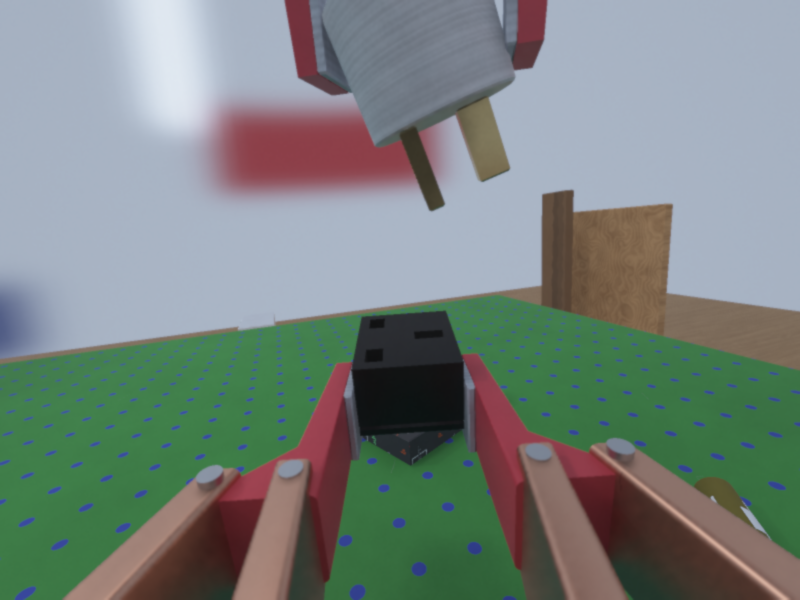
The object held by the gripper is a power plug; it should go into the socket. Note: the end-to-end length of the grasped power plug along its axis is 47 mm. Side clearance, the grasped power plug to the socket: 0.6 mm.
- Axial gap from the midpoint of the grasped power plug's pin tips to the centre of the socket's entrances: 44.3 mm
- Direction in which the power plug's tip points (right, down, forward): [0.40, 0.86, 0.32]
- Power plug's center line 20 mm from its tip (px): (439, 110)
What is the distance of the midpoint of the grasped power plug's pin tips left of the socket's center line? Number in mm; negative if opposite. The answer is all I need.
-19.5
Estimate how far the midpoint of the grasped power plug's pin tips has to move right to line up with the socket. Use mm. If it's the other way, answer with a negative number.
-19.5
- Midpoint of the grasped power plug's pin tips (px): (467, 188)
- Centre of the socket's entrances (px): (405, 335)
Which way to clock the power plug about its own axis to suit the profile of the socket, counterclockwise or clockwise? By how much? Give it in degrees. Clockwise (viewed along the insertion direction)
2° counterclockwise
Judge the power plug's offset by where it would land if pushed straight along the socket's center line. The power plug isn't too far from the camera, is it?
No, it isn't.
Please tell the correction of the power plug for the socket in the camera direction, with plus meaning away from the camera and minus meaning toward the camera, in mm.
+2.1 mm
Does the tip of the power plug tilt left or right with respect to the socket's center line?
Right
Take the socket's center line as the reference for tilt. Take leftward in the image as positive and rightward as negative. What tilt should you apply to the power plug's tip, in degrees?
20°
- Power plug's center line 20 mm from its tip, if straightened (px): (467, 103)
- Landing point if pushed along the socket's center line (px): (467, 337)
